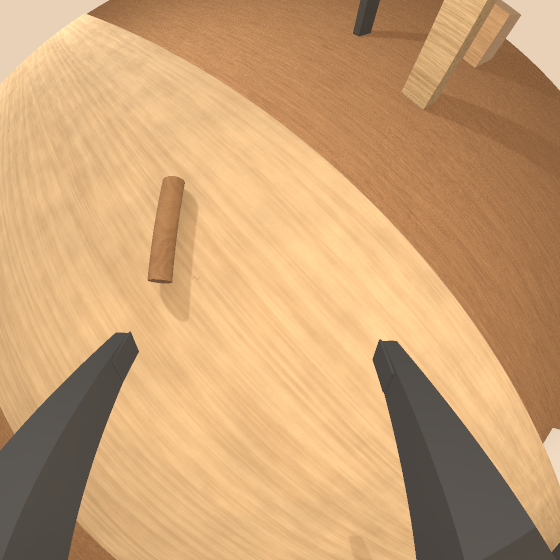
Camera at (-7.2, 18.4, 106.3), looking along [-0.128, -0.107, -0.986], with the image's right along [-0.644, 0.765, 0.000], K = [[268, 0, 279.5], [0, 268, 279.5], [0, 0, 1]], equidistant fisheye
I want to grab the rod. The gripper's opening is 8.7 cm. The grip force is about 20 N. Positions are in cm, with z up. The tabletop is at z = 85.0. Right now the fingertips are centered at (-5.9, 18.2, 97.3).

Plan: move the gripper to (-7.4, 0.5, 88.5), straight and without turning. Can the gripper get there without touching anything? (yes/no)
yes
